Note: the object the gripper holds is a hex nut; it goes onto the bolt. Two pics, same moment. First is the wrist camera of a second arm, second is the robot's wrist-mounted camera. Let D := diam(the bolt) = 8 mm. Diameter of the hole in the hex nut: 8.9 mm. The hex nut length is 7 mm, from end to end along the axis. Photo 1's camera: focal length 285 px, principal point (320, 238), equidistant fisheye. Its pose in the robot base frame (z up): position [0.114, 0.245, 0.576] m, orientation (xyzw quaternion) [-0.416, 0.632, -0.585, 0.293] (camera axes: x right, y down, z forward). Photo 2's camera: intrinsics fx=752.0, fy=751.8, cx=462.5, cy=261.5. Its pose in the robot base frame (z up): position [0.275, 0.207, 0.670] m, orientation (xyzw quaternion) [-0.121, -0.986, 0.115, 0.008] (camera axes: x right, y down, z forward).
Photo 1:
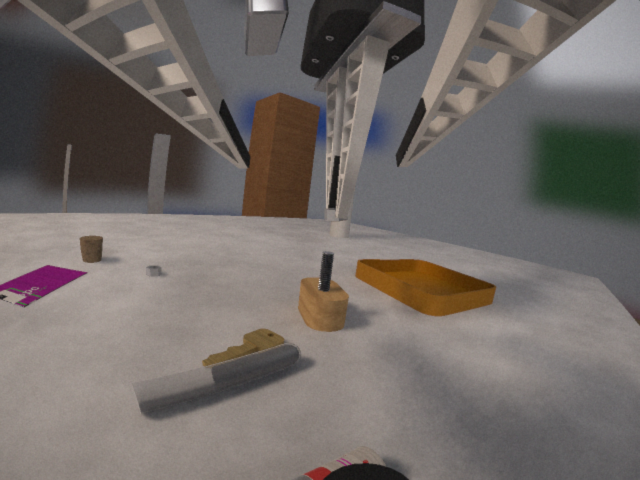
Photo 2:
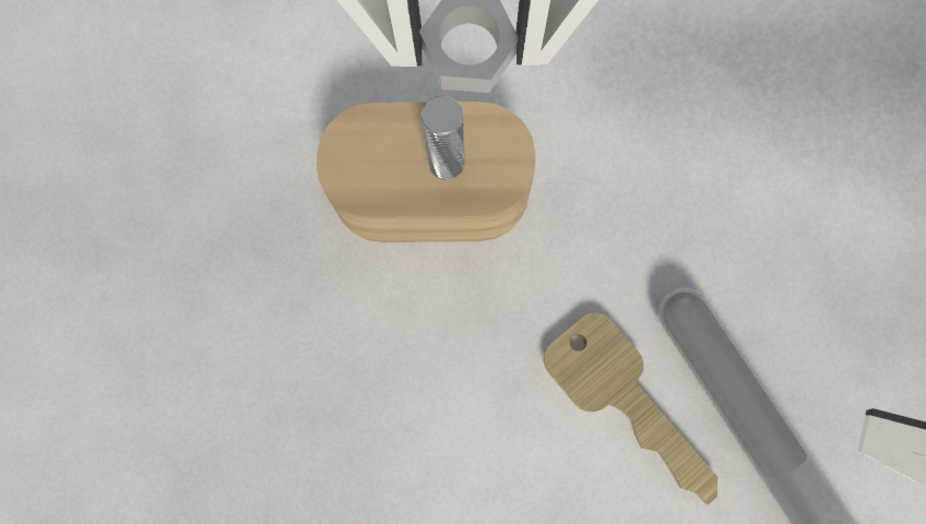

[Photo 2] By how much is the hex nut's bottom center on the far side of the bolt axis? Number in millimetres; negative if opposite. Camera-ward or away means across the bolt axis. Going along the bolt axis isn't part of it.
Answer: 1
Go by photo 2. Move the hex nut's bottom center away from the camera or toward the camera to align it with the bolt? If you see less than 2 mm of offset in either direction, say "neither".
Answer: neither
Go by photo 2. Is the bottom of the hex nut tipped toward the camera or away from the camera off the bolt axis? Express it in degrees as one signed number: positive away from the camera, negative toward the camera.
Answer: 9
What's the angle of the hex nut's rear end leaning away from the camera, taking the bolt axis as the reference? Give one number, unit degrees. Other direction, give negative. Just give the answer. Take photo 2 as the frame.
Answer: -9
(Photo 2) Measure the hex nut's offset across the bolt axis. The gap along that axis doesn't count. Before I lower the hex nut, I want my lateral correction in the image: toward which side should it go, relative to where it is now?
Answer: The left.
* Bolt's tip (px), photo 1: (328, 252)
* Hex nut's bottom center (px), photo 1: (336, 219)
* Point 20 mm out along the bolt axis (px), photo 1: (332, 221)
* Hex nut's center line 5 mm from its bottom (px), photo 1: (335, 211)
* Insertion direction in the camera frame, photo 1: [-0.12, 0.98, 0.14]
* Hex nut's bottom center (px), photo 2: (468, 51)
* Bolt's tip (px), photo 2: (442, 114)
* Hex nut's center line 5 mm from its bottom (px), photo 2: (469, 39)
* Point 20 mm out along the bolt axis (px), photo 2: (437, 61)
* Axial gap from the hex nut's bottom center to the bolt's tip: 22 mm
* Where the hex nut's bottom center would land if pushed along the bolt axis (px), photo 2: (469, 110)
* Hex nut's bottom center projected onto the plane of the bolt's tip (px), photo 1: (331, 254)
